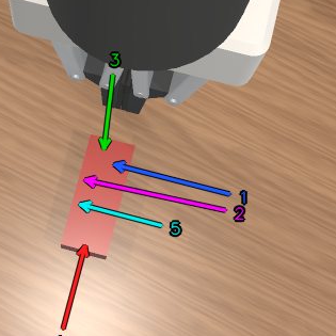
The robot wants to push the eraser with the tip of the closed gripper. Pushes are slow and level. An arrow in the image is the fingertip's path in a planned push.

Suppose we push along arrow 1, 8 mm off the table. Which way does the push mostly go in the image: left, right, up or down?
left

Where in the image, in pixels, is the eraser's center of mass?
(98, 196)

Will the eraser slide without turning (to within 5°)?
No.
